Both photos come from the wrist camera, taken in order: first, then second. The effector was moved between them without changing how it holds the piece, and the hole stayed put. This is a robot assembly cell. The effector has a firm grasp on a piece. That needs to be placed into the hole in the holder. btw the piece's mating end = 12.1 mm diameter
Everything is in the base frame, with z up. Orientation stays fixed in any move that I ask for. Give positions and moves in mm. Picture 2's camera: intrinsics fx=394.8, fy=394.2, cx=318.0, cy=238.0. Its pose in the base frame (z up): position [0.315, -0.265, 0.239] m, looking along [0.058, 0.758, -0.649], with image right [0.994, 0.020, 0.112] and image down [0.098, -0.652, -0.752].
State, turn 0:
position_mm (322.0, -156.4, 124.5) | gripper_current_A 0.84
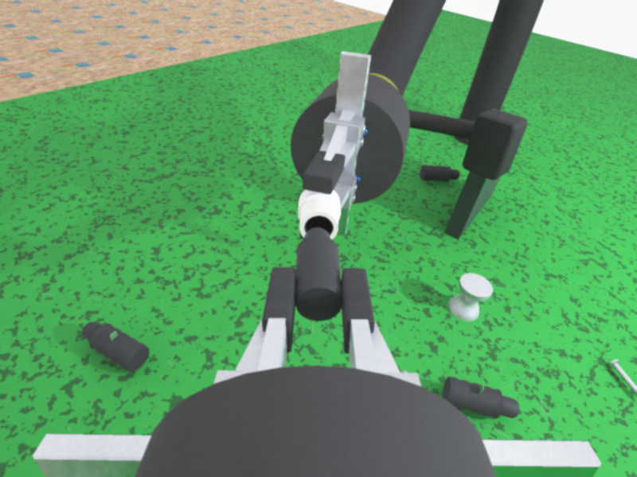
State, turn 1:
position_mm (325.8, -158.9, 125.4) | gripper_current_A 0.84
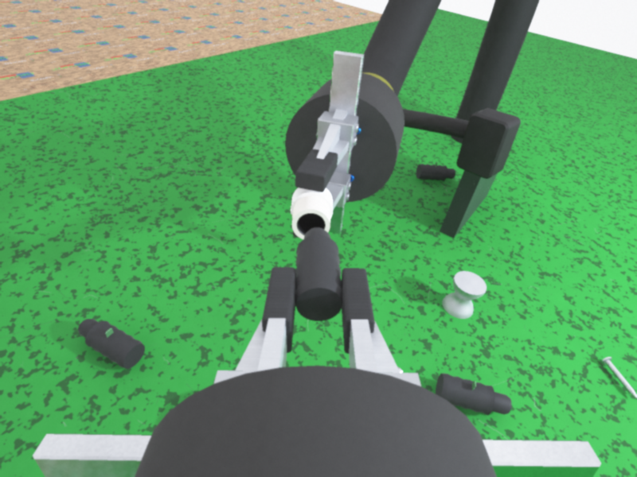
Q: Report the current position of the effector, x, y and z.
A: (325.8, -158.9, 125.4)
